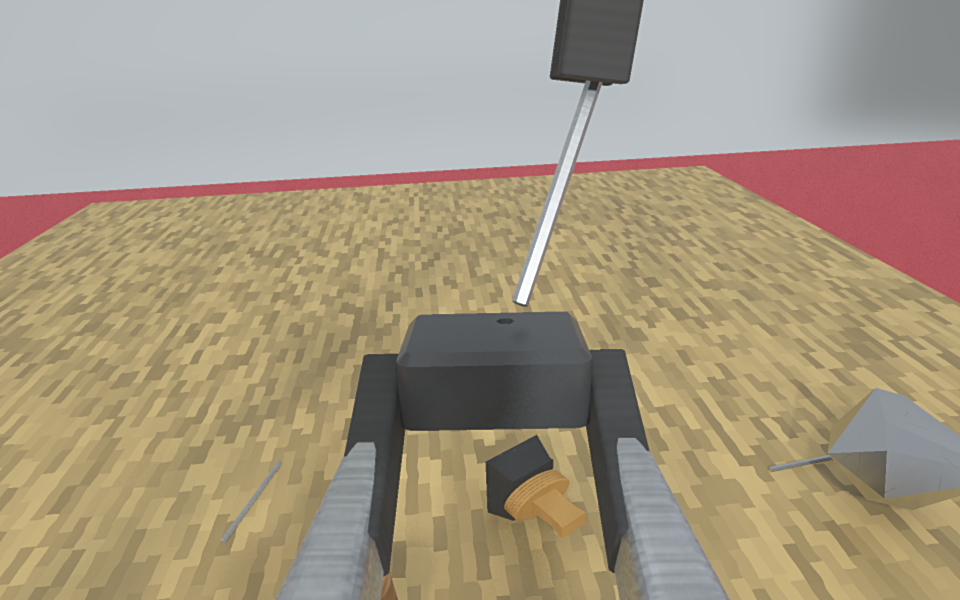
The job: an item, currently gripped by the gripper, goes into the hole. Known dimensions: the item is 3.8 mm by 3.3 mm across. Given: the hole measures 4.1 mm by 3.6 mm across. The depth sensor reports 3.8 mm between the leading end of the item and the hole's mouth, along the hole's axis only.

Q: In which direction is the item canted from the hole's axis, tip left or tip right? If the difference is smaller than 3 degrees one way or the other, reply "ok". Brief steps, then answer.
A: Tip at [519, 304]
50 mm back along its center line: [588, 98]
If it were straight, that would be at [517, 59]
The difference has a component of 78.0 px right
At about 4.77 px/mm, that's 78.0 / 4.77 = 16.4 mm
Its rear end leans asin(16.4 / 50) = 19° that way, so its tip points left
Answer: Left
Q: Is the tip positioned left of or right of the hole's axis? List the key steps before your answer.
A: Tip at [519, 304], hole at [505, 321]
Gap along the axis ≈ 3.8 mm
Pushed straight in, it lands at [519, 320]
Its miss has a component of 14.5 px right
Scale that way ≈ 4.54 px/mm
Offset = 14.5 / 4.54 = 3.2 mm
Answer: Right
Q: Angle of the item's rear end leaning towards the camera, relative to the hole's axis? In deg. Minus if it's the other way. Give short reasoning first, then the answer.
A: If it were straight, the item would be seen about 71° from end-on
It's seen about 98° from end-on
Its rear end leans 98 - 71 = 27° away from the camera, so its tip points towards the camera
Answer: -27
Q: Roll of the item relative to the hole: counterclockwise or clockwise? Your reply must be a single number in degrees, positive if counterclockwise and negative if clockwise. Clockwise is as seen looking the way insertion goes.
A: 1
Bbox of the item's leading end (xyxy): [511, 301, 527, 307]
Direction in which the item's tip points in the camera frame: [-0.32, 0.94, -0.12]
